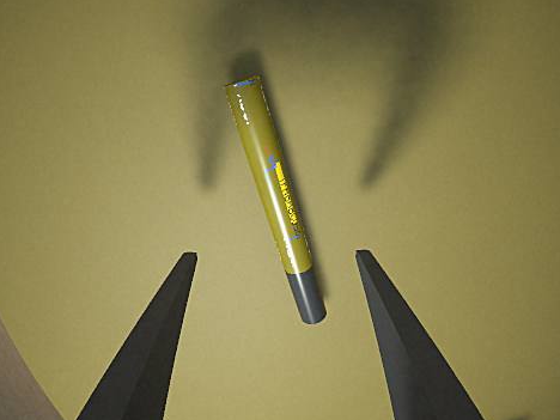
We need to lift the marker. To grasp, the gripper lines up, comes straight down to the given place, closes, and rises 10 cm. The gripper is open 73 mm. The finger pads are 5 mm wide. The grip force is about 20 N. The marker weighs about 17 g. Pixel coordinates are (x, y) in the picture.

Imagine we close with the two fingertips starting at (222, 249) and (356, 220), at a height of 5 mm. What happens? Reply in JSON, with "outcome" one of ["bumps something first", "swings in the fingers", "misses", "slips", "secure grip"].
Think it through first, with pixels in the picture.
Way in: clear.
The fingers overlap it by 11 mm from their tips.
Width at the pads: 15 mm
Once gripped, the pads press on it head-on.
Weight: about 17 g
Center of mass: (284, 218), 12 mm horizontally from the middle of where it's gripped
The pads can hold that.
Answer: {"outcome": "secure grip"}
